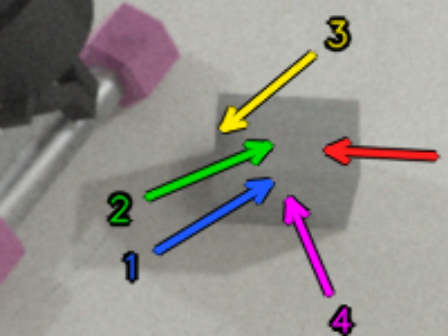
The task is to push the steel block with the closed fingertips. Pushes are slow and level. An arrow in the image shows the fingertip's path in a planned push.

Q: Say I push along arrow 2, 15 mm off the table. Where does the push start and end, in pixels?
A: From [148, 196] to [268, 146]

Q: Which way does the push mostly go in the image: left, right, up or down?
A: right

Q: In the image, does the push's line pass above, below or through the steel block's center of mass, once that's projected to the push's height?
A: Above it

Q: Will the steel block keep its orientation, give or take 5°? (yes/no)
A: no
